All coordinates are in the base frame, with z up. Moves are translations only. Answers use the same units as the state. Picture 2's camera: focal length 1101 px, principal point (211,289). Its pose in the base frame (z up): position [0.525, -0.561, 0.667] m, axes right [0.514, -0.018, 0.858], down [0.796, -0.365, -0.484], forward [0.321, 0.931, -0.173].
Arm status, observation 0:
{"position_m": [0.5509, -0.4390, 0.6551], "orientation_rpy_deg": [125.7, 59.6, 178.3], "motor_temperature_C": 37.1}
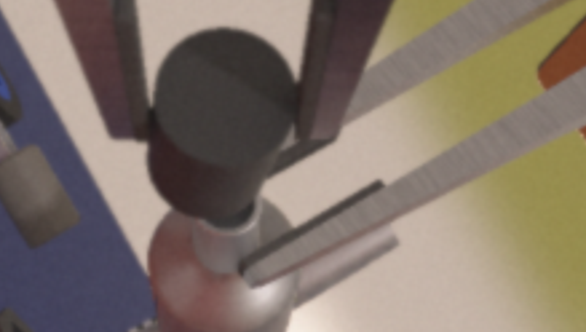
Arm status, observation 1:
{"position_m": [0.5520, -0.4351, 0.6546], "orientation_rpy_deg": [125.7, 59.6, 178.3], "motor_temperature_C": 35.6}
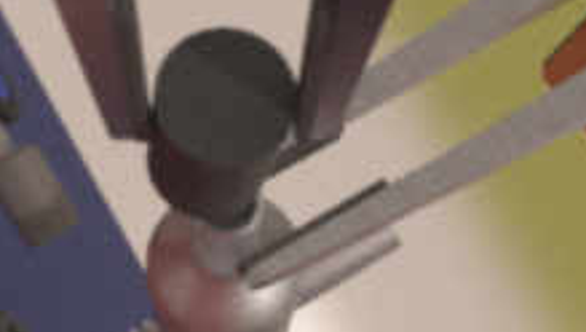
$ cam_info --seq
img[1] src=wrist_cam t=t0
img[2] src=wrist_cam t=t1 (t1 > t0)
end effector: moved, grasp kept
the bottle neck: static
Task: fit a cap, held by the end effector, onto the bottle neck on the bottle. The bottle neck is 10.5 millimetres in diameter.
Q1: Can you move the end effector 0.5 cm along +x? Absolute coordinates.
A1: [0.5570, -0.4351, 0.6546]

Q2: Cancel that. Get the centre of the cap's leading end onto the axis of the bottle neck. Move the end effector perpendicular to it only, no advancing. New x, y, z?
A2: [0.5540, -0.4357, 0.6565]

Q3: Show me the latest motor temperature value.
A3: 35.6 C

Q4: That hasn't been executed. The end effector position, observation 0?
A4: [0.5509, -0.4390, 0.6551]
